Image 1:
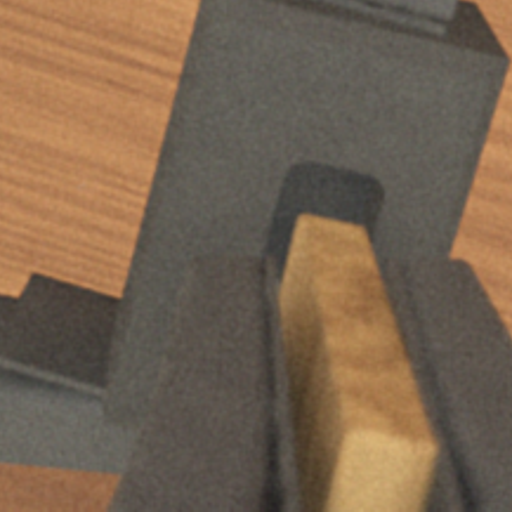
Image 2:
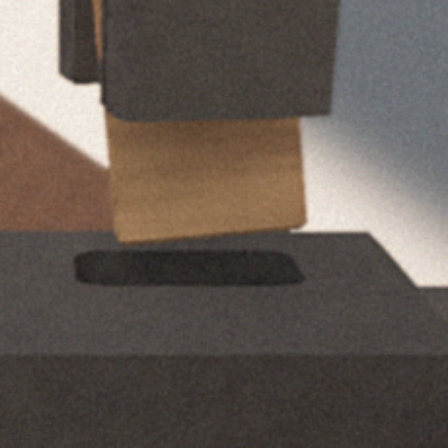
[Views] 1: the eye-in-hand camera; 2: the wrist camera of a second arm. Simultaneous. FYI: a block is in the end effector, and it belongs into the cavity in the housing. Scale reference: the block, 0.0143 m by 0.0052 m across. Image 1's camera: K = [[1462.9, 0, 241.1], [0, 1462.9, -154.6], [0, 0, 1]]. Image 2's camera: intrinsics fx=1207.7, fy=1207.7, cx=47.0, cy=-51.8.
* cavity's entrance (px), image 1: (311, 268)
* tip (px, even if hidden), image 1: (310, 307)
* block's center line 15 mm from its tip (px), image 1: (330, 404)
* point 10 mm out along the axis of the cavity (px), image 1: (322, 336)
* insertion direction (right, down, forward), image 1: [-0.03, -0.20, 0.98]
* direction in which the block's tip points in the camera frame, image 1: [-0.04, -0.11, 0.99]
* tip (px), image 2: (209, 229)
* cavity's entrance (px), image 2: (186, 267)
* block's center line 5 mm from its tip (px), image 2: (203, 164)
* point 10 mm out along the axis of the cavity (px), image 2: (187, 138)
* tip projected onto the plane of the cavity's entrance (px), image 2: (208, 266)
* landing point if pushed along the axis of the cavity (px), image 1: (307, 287)
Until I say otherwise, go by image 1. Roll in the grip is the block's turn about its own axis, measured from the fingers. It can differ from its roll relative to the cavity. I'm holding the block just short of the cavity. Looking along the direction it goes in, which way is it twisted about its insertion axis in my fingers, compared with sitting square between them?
Clockwise
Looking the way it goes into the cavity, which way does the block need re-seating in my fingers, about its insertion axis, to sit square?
Counterclockwise
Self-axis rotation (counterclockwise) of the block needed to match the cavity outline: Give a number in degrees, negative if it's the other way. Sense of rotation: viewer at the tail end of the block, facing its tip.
-1
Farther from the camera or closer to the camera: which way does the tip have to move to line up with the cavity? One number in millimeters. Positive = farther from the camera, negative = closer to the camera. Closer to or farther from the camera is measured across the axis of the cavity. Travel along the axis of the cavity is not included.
-2
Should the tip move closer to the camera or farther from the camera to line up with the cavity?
closer
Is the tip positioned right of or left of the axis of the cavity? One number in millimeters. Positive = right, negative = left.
-1
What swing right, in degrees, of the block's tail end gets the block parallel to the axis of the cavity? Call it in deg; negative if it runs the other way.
-1
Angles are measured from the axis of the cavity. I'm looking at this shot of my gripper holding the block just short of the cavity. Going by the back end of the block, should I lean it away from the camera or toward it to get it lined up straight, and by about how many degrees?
Away from the camera, 5°
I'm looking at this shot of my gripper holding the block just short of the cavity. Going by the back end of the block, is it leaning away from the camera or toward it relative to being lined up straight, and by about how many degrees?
Toward the camera, 5°
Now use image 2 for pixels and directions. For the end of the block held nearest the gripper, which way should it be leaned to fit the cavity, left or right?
right
